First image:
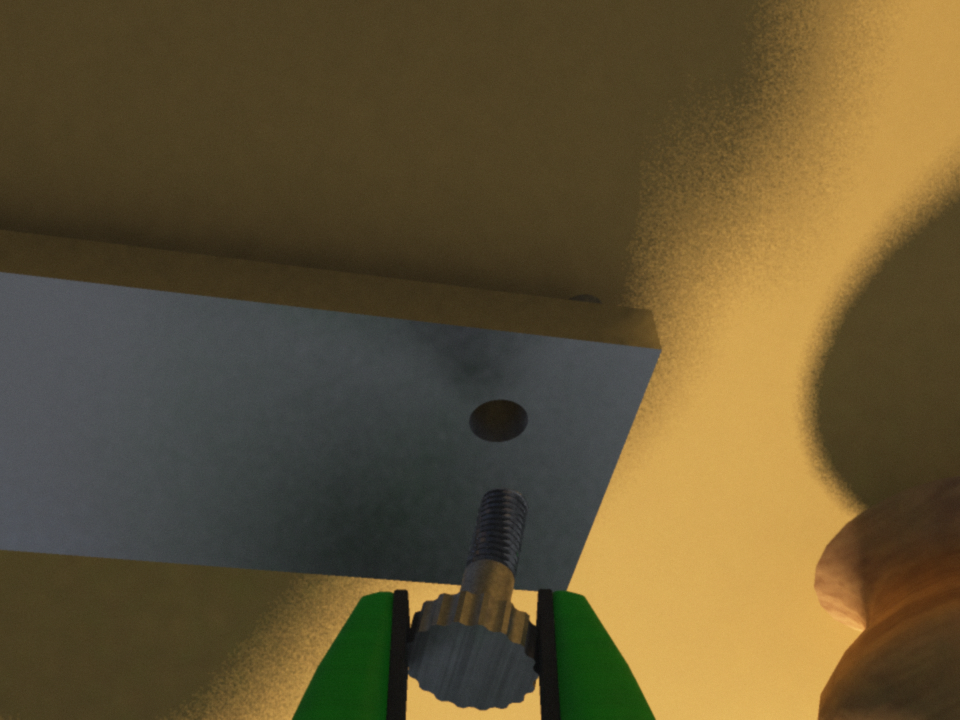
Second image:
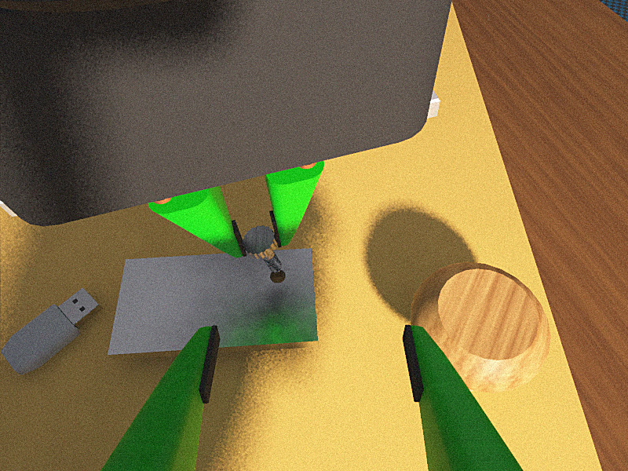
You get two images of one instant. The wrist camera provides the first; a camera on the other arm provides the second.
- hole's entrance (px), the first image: (498, 421)
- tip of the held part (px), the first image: (504, 503)
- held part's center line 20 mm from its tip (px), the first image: (471, 662)
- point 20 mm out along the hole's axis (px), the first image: (513, 569)
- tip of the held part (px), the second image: (276, 267)
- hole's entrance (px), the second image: (277, 276)
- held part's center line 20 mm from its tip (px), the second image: (258, 240)
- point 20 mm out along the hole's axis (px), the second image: (273, 251)
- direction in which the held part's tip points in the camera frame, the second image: [0.24, 0.53, 0.81]
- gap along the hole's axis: 10.4 mm
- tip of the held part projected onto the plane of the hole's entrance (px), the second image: (278, 279)
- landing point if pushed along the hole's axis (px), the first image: (497, 431)

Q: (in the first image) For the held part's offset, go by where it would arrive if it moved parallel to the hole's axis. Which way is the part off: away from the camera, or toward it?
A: away

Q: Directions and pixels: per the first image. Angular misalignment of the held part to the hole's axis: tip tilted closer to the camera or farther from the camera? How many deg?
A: farther, 5°

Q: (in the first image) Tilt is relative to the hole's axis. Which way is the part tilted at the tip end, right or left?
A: Right

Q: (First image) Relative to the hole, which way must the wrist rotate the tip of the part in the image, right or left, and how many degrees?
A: Left, 12 degrees

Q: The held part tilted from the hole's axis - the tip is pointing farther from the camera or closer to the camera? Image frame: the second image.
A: closer

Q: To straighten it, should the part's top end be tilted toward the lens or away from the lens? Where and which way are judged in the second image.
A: Toward the lens, 3 degrees.
